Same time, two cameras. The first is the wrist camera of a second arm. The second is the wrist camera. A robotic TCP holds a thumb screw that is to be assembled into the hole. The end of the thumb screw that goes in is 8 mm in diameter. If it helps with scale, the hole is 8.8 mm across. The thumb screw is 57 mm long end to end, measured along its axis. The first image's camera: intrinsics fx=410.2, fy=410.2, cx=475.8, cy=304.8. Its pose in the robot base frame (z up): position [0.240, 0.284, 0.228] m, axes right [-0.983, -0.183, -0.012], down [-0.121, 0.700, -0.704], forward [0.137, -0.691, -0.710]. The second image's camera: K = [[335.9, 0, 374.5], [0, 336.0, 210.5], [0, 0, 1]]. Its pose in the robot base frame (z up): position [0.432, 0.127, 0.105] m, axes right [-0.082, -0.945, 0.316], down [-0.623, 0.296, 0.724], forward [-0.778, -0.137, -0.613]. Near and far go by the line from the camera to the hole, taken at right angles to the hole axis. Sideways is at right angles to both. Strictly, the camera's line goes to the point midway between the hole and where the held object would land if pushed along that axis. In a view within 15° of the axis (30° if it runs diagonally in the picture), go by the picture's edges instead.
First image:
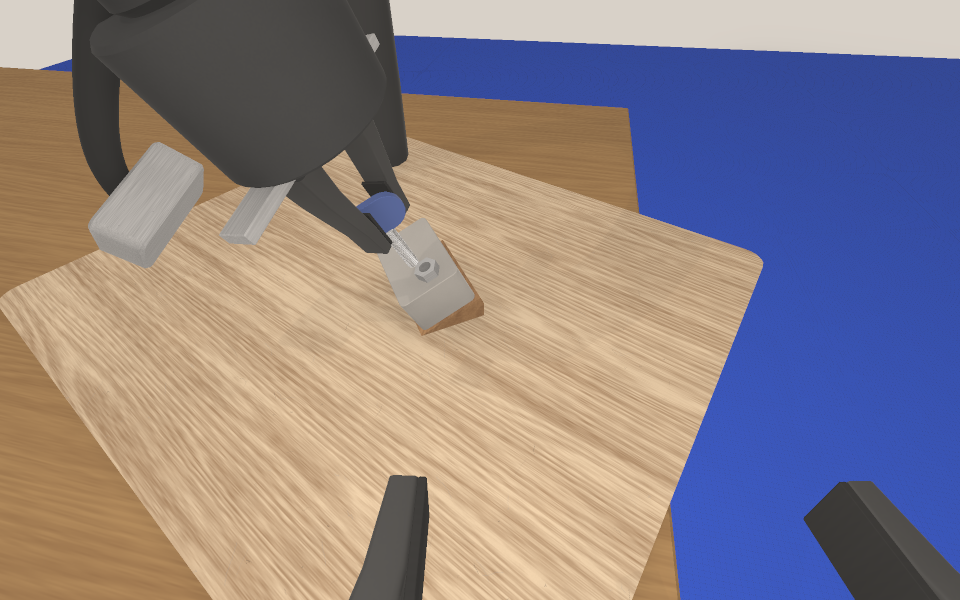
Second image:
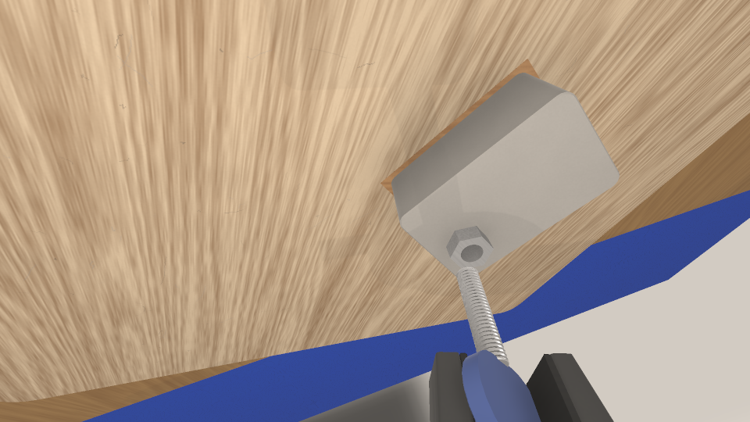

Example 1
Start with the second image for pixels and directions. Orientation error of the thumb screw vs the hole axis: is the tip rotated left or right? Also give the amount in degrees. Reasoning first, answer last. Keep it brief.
Tip at (466, 273)
30 mm back along its center line: (490, 350)
If it were straight, that would be at (497, 346)
The difference has a component of 8.2 px left
At about 3.54 px/mm, that's 8.2 / 3.54 = 2.3 mm
Its back end leans asin(2.3 / 30) = 4° that way, so its tip points right
Answer: 4° right
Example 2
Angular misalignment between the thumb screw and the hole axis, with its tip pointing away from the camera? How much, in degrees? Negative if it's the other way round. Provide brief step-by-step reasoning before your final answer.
If it were straight, the thumb screw would be seen about 47° from end-on
It's seen about 49° from end-on
Its back end leans 49 - 47 = 2° farther from the camera, so its tip points closer to the camera
Answer: -2
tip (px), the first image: (413, 262)
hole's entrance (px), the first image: (424, 266)
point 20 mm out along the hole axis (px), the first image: (410, 248)
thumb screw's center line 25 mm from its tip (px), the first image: (394, 239)
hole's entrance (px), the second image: (472, 253)
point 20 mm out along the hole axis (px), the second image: (489, 291)
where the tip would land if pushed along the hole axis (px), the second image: (458, 253)
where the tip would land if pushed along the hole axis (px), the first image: (421, 273)
